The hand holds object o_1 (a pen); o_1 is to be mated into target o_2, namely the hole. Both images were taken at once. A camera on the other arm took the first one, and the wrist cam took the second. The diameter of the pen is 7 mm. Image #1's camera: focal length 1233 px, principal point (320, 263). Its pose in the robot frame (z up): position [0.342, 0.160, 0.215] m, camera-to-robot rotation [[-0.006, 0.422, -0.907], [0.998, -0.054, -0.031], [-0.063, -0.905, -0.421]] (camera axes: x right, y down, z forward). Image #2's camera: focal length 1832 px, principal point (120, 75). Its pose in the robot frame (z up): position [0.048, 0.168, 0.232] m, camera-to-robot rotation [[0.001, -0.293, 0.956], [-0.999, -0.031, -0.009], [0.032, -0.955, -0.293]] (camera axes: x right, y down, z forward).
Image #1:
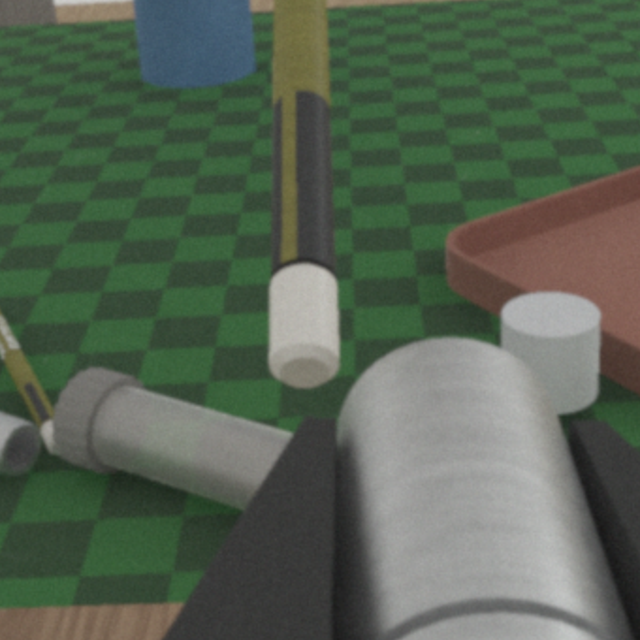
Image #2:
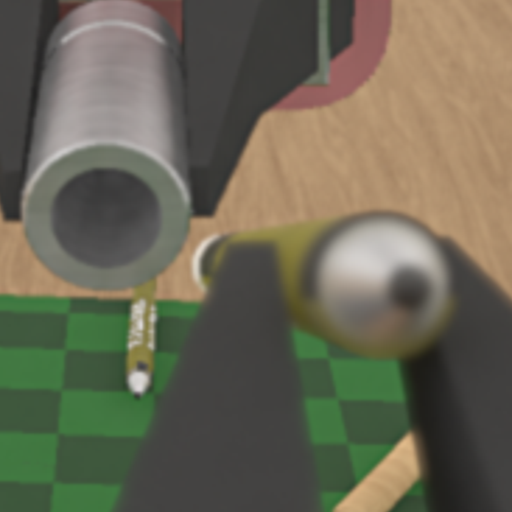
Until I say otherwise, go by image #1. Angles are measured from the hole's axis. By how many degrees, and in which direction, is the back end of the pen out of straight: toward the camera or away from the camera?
27.5°, toward the camera
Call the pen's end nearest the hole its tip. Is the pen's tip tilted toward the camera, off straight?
No.
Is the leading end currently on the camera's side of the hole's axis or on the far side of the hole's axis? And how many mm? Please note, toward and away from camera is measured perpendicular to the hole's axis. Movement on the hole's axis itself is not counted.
0.8 mm to the camera's side
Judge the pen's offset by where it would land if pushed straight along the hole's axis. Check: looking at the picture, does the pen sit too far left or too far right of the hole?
Too far left
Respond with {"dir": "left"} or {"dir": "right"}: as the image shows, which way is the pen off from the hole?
{"dir": "left"}
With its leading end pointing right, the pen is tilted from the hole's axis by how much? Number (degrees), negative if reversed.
+1.1
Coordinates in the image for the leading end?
(304, 372)
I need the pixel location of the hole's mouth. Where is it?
(446, 437)
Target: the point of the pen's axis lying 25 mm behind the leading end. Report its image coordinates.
(302, 197)
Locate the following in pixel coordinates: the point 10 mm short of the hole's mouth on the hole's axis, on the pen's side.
(439, 388)
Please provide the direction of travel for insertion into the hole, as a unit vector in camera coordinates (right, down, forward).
[-0.02, 0.34, -0.94]
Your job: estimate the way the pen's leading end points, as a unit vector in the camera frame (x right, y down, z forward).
[0.02, 0.74, -0.68]
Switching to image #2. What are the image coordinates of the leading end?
(224, 266)
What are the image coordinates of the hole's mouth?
(106, 218)
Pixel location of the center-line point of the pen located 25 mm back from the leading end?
(241, 268)
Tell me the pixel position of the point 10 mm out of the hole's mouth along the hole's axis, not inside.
(104, 258)
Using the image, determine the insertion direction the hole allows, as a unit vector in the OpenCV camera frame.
[0.02, -0.37, 0.93]
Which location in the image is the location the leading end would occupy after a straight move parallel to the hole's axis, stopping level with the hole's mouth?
(220, 214)
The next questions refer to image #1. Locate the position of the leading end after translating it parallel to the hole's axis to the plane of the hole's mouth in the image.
(299, 433)
